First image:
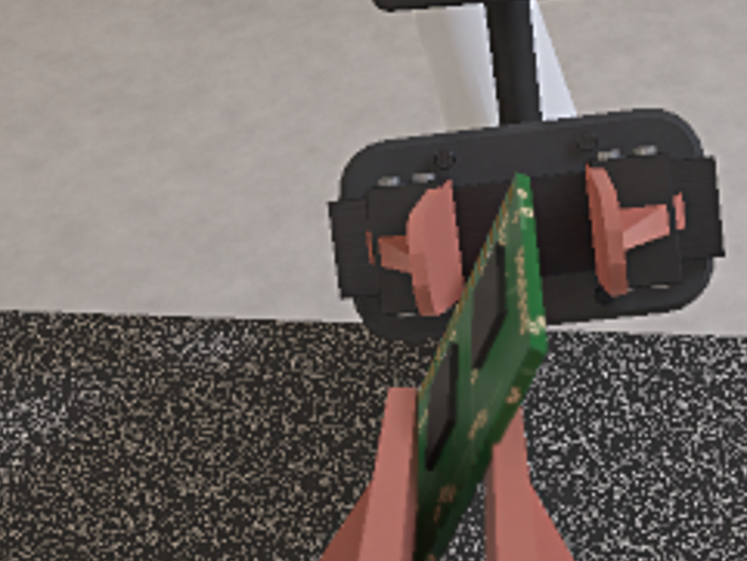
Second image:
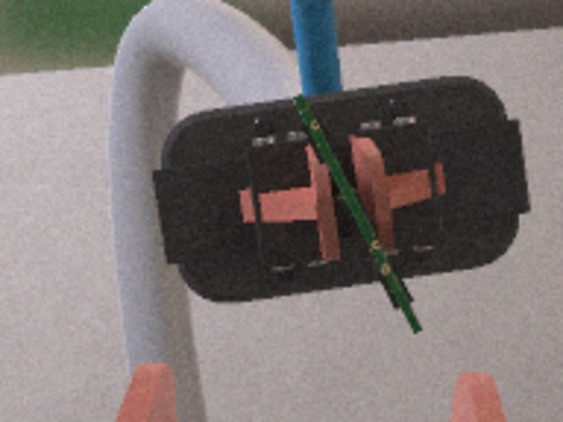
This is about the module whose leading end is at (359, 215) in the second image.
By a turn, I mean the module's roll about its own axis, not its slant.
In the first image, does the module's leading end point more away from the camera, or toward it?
Away

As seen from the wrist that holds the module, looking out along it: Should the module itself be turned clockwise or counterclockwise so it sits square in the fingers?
Counterclockwise
